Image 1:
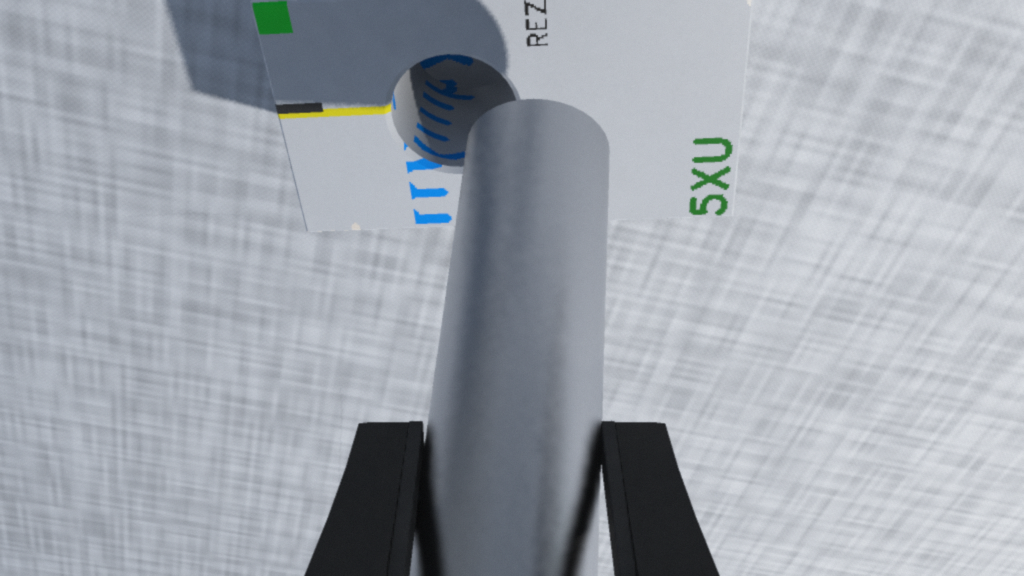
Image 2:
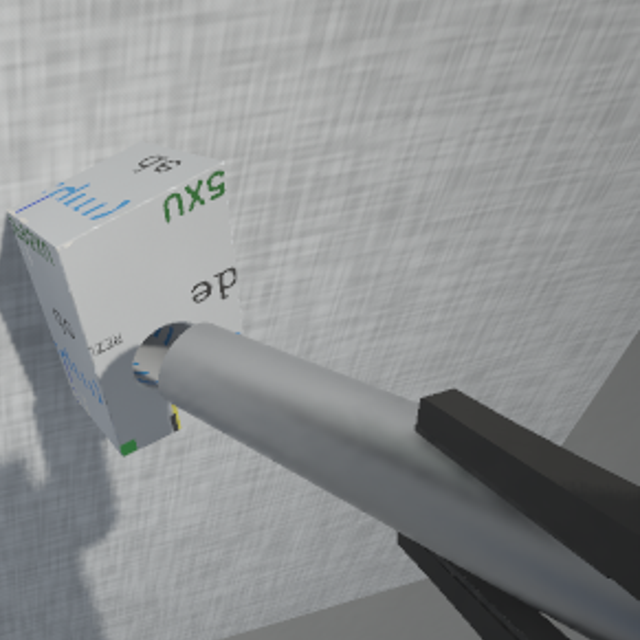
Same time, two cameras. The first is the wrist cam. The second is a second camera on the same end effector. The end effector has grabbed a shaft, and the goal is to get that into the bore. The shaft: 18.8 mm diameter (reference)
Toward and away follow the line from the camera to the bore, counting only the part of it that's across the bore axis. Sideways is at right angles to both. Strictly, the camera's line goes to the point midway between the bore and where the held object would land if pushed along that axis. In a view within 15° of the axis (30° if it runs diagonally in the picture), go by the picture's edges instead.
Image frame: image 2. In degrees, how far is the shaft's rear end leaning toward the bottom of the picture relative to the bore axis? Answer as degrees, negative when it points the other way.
-12

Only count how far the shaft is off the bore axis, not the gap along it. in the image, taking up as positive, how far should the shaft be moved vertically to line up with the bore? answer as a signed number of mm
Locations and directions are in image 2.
-2.0 mm

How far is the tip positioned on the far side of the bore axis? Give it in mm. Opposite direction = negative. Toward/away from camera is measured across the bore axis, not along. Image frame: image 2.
-13.7

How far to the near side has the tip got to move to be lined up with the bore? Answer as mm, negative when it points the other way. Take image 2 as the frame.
-13.7

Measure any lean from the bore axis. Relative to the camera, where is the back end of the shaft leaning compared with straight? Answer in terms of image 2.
Away from the camera

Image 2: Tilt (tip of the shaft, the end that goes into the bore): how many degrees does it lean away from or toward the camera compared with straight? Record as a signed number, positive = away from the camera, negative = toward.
-11°

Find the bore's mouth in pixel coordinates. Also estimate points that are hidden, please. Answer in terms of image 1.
[454, 115]

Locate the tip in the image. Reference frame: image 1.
[538, 150]

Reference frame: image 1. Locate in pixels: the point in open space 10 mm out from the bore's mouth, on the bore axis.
[448, 150]

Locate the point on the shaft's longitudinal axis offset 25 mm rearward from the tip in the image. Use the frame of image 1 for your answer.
[524, 308]

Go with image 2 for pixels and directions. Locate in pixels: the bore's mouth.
[168, 357]

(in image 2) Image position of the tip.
[189, 363]

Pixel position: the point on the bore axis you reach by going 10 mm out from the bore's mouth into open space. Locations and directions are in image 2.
[193, 377]

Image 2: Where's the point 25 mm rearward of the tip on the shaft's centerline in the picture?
[309, 420]

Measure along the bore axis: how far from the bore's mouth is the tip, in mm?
18.5 mm

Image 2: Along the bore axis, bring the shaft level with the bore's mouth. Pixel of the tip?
[143, 326]

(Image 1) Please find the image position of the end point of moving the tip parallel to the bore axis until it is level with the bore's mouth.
[539, 83]
